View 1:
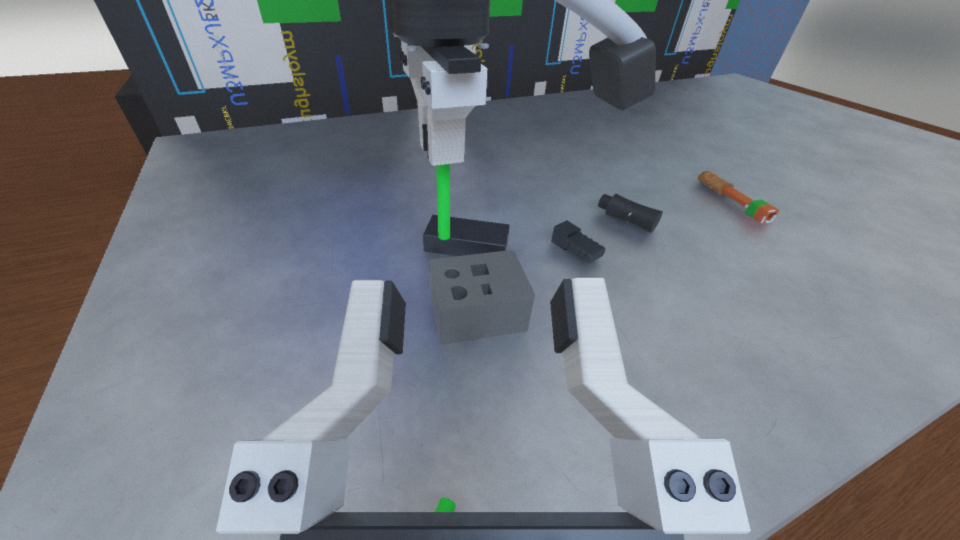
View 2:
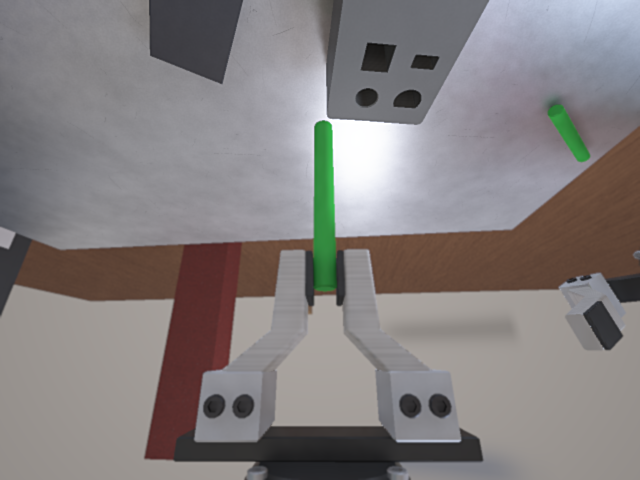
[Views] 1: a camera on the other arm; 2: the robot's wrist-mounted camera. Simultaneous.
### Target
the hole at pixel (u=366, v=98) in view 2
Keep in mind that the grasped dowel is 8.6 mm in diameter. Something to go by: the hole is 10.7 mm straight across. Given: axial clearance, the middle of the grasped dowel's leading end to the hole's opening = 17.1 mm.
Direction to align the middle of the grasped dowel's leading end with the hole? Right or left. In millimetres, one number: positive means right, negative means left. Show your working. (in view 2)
Tip at (323, 125), hole at (366, 98)
Gap along the axis ≈ 17.1 mm
Pushed straight in, it lands at (323, 98)
Its miss has a component of 43.4 px left
Scale that way ≈ 2.08 px/mm
Offset = 43.4 / 2.08 = 20.9 mm
Final answer: 20.9
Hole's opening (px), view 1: (452, 273)
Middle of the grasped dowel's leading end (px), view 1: (444, 237)
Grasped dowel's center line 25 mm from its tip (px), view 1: (443, 207)
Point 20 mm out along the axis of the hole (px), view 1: (452, 251)
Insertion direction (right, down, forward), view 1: [-0.03, 0.76, 0.65]
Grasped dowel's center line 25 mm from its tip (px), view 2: (323, 171)
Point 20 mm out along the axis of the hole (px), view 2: (369, 130)
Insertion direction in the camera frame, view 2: [0.00, -0.92, 0.38]
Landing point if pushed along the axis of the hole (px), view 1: (444, 255)
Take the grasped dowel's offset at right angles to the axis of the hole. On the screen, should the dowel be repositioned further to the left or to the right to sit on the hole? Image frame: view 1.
It should be repositioned further to the right.
